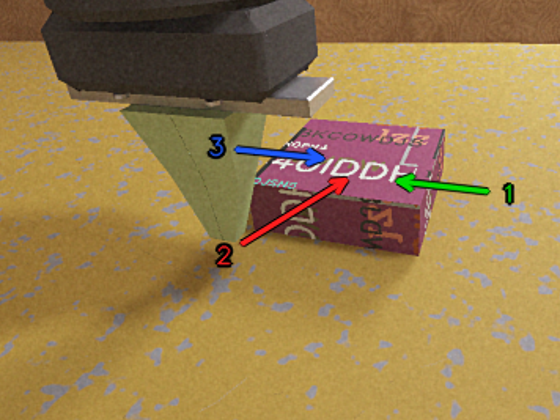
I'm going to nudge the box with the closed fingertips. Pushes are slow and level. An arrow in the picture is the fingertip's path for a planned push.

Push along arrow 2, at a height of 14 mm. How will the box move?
It slides along with almost no turn.
